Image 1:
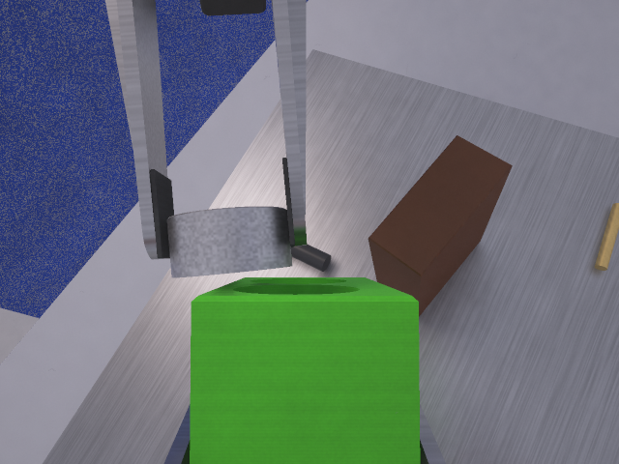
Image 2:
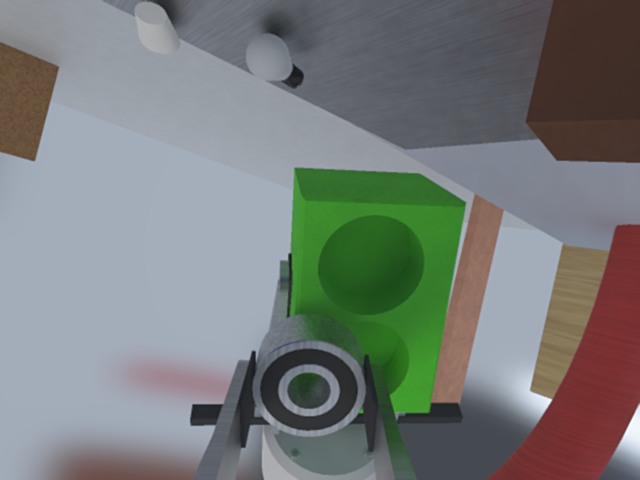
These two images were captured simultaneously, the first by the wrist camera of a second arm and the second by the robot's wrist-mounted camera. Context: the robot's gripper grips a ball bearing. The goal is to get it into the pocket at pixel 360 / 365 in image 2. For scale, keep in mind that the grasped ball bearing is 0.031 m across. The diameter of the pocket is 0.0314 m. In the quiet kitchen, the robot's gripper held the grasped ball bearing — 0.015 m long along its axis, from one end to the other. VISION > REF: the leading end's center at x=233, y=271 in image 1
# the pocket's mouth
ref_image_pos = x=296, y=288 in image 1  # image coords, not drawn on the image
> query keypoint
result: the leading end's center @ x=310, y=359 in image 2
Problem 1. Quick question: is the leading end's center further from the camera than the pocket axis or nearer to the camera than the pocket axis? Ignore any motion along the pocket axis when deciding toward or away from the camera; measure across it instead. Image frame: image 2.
Nearer
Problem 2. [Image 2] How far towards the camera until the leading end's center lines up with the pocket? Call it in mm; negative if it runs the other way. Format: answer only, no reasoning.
-8.9
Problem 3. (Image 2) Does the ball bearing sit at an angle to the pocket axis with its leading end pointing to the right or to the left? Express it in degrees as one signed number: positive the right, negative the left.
5.2
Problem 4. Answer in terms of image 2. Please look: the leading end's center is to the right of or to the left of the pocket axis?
Left
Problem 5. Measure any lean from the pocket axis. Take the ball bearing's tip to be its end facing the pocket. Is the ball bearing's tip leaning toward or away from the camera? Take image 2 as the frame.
It's leaning away from the camera.
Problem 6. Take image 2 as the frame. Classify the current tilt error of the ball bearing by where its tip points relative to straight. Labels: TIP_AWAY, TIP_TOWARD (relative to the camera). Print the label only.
TIP_AWAY
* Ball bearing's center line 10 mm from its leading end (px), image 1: x=229, y=233
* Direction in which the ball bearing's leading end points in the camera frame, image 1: [0.09, 0.99, -0.04]
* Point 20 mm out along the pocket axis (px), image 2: x=373, y=407
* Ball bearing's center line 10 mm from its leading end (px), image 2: x=309, y=379
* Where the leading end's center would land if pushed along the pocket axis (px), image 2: x=308, y=352
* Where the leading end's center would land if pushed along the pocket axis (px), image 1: x=233, y=287
